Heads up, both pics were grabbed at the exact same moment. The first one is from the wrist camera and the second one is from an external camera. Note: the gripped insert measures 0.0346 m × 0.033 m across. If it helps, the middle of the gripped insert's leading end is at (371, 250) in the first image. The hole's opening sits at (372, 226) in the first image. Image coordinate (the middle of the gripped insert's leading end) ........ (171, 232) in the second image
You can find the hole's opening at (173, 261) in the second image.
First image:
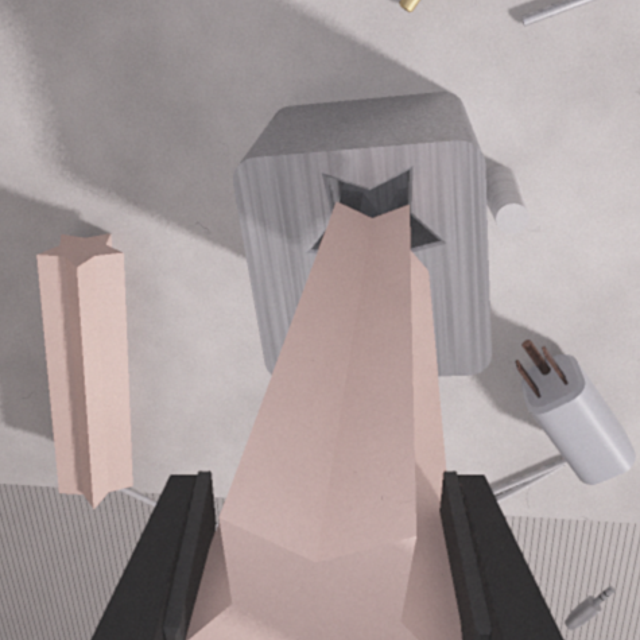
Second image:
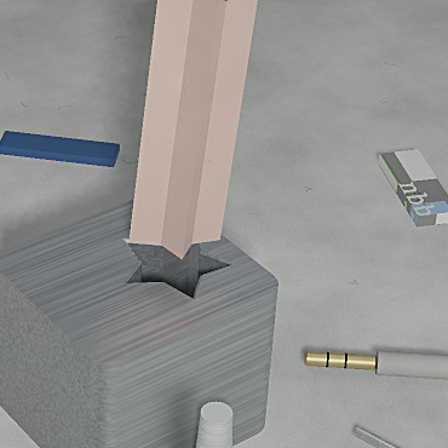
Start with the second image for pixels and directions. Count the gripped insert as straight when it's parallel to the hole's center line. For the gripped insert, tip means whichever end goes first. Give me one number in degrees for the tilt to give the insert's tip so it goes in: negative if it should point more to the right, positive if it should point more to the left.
-4.5°

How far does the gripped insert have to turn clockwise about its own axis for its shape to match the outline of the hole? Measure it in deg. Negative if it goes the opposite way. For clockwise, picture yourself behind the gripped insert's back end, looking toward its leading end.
-6.8

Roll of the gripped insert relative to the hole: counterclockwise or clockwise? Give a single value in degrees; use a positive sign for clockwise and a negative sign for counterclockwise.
6.8

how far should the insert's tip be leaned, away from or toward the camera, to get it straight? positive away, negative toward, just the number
+3.5°

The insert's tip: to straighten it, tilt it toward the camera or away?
Away, by 3.5°.

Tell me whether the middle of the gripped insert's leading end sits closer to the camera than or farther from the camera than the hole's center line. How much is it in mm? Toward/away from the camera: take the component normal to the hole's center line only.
closer, 0.9 mm
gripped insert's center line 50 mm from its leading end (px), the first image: (360, 324)
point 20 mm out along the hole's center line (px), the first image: (370, 254)
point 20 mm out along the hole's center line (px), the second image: (175, 218)
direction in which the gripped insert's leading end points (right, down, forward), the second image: [-0.10, 0.82, 0.56]
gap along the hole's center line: 14.3 mm
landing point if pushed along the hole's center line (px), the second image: (170, 263)
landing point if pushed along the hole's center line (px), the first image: (372, 231)

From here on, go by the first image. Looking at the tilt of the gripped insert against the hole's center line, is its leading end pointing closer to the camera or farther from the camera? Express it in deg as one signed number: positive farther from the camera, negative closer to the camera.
5.6
